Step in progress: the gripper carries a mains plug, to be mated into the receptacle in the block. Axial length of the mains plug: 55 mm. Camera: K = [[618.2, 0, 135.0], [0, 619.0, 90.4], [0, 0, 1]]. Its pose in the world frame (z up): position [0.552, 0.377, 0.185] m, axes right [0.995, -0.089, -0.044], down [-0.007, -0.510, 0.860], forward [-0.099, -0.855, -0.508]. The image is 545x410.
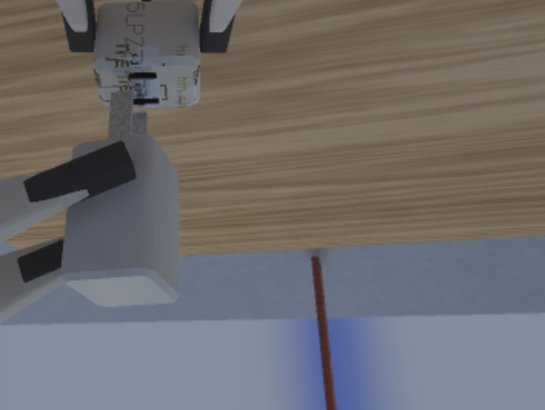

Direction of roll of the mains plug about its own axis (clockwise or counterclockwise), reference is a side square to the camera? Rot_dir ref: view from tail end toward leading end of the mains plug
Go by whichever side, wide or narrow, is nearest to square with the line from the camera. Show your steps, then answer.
Across its leading end, its midline runs from [119, 104] to [139, 100]
Square to the camera, that would run from [119, 102] to [140, 103]
So it's rolled about 21° counterclockwise
So: counterclockwise
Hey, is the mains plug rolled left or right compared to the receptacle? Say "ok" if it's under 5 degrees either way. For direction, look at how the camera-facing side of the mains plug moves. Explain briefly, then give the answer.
Across its leading end, its midline runs from [119, 104] to [139, 100]
Matched to the receptacle, that would run from [119, 102] to [140, 102]
So it's rolled about 15° left
So: left
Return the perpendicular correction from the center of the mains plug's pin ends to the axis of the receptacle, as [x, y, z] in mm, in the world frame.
[4.5, 3.3, -0.4]
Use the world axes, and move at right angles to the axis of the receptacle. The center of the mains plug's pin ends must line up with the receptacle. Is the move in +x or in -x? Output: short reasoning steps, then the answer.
Move right ≈ 4.1 mm, along [0.99, -0.11, -0.01]
Move away from the camera ≈ -3.8 mm, along [-0.10, -0.99, 0.08]
x: 4.1 × 0.99 + -3.8 × -0.1 = 4.4 mm
So: +x
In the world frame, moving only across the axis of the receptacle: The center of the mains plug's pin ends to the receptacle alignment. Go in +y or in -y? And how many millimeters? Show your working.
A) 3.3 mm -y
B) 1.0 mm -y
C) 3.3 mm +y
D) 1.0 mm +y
Move right ≈ 4.1 mm, along [0.99, -0.11, -0.01]
Move away from the camera ≈ -3.8 mm, along [-0.10, -0.99, 0.08]
y: 4.1 × -0.11 + -3.8 × -0.99 = 3.3 mm
So: C
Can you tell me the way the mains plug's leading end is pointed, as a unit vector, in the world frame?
[-0.02, -0.04, -1.00]
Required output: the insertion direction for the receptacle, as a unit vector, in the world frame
[-0.02, -0.08, -1.00]
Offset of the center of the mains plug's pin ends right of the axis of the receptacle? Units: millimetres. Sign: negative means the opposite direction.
-4.1
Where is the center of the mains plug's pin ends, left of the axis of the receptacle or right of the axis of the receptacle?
left
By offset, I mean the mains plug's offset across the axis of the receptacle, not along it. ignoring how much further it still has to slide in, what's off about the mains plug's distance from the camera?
it's too far
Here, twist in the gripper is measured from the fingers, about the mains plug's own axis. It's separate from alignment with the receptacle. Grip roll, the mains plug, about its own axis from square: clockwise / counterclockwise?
counterclockwise
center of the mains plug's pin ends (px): [129, 102]
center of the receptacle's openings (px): [144, 89]
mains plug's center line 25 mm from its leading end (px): [126, 180]
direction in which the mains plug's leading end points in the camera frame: [0.03, -0.84, 0.55]
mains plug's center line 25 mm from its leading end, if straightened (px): [126, 179]
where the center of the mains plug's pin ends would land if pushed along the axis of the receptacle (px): [130, 95]
